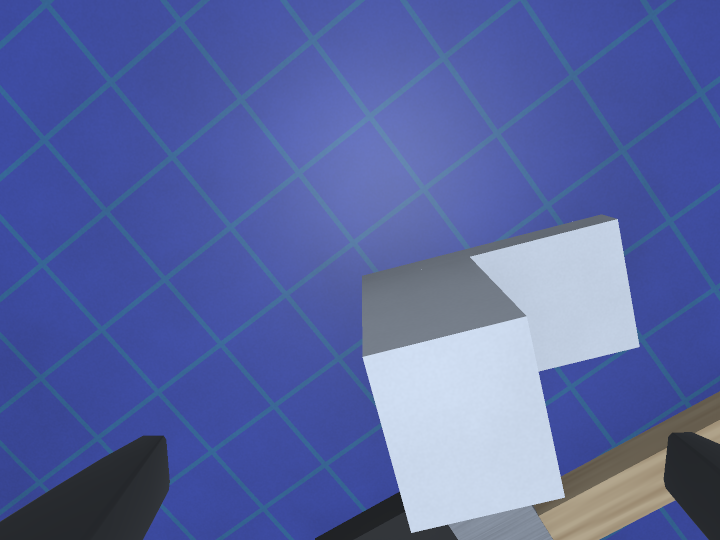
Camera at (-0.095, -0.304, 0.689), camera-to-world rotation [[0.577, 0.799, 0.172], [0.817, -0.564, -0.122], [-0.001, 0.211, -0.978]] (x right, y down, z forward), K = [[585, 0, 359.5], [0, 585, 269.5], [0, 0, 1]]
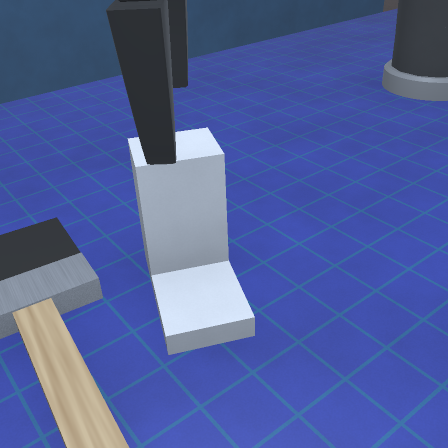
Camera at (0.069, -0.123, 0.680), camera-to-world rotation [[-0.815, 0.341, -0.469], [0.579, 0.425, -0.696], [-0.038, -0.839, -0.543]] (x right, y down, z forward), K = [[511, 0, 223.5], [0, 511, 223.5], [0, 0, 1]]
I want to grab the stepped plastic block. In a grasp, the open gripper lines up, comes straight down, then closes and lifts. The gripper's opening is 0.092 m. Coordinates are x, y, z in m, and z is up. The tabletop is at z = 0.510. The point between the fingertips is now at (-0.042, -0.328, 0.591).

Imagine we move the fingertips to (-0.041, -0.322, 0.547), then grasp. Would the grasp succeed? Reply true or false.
true

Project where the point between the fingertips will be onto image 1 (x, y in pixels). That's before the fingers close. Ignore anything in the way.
(421, 360)

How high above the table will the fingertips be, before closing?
0.037 m
